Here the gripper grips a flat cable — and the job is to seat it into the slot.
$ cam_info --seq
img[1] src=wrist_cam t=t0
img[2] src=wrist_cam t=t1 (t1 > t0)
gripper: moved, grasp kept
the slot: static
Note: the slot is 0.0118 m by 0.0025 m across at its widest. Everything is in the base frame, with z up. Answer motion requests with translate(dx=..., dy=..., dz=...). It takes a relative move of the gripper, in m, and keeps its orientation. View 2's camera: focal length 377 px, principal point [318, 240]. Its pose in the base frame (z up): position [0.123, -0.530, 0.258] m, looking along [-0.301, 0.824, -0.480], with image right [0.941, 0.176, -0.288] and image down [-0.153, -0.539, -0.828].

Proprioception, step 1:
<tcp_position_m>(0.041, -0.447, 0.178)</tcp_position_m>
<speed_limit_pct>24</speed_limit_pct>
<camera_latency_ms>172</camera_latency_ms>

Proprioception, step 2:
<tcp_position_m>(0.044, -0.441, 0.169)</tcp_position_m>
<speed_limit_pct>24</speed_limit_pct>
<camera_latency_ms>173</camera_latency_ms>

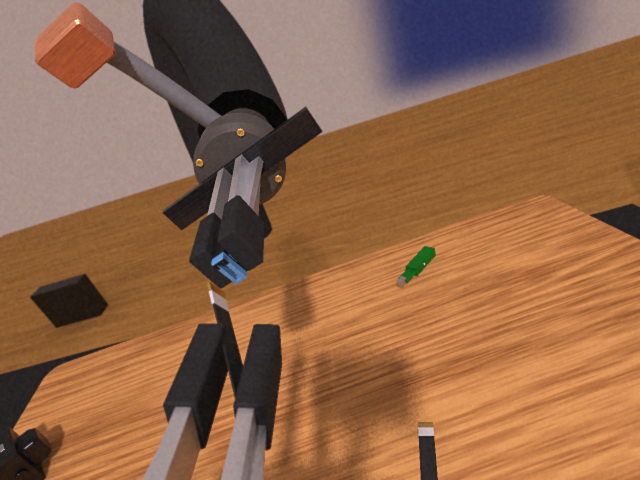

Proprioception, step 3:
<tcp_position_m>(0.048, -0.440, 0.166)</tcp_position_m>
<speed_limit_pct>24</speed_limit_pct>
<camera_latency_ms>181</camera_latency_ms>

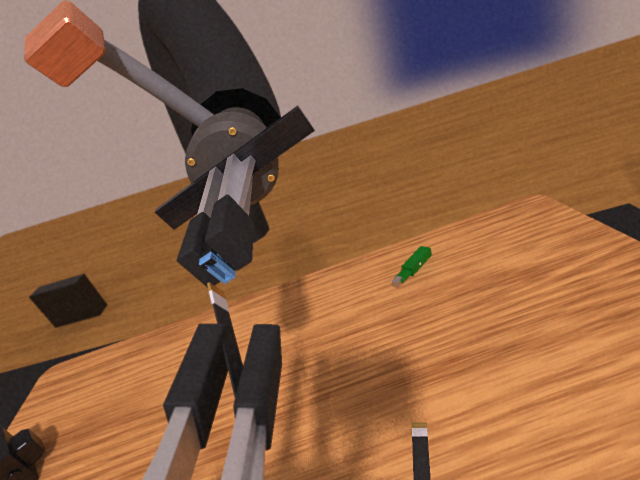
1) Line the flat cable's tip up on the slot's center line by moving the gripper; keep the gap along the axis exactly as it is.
translate(dx=0.000, dy=0.000, dz=-0.001)
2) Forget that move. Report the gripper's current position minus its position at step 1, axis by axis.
(0.007, 0.007, -0.012)
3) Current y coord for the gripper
-0.440
